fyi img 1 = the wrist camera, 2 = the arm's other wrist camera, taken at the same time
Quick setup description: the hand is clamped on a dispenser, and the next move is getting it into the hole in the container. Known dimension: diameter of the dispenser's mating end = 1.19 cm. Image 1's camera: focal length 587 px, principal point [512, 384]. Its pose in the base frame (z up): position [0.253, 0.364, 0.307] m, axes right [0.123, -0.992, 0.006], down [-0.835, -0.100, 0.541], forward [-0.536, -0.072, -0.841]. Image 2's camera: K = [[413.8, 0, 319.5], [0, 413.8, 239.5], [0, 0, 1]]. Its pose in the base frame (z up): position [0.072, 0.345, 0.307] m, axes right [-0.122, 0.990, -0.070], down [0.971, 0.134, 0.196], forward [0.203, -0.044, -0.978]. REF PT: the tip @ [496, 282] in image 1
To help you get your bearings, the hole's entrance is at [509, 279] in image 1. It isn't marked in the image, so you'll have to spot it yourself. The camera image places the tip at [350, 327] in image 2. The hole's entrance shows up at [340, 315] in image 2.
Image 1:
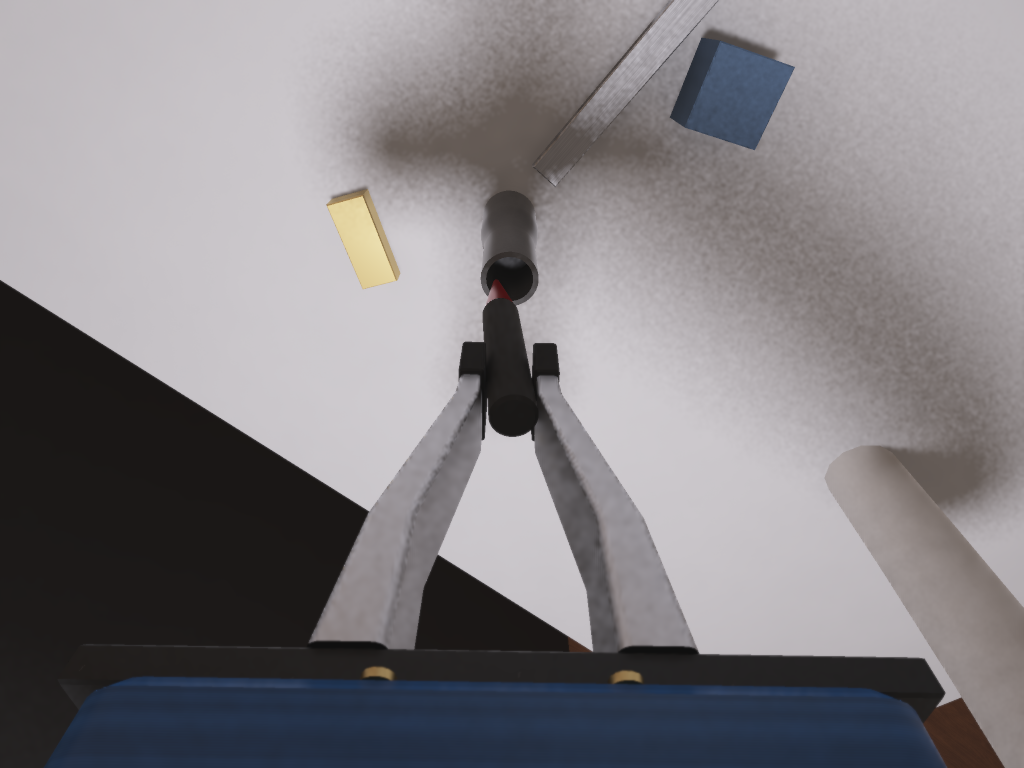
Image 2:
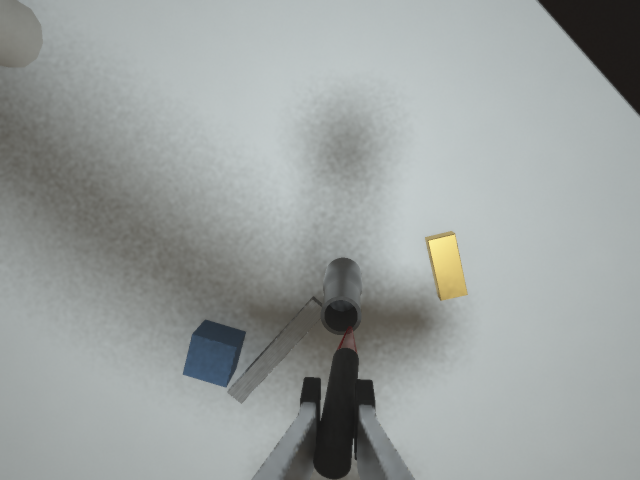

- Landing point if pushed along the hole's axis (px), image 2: [350, 321]

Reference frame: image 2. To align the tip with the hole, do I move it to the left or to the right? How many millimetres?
5 mm left

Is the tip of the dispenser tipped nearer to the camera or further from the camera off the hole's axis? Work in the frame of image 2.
Nearer

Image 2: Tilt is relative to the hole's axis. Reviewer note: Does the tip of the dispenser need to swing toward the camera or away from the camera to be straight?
The tip needs to swing 3° away from the camera.

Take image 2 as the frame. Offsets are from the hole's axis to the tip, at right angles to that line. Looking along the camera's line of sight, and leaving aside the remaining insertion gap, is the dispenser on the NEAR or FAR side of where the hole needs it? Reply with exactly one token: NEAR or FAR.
FAR
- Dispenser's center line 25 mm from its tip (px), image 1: [499, 306]
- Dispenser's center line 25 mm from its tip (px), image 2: [347, 351]
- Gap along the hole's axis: 10 mm
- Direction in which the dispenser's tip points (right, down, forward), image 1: [-0.07, -0.49, 0.87]

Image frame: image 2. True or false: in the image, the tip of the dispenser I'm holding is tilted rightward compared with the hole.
True

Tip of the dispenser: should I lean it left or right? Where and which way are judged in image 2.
Left.
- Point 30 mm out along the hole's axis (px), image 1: [509, 311]
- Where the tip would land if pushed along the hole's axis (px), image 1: [496, 272]

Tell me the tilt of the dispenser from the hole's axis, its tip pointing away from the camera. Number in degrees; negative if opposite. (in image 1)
+3

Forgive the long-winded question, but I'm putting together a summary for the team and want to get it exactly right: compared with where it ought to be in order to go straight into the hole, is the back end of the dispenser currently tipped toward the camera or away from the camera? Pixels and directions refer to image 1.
Toward
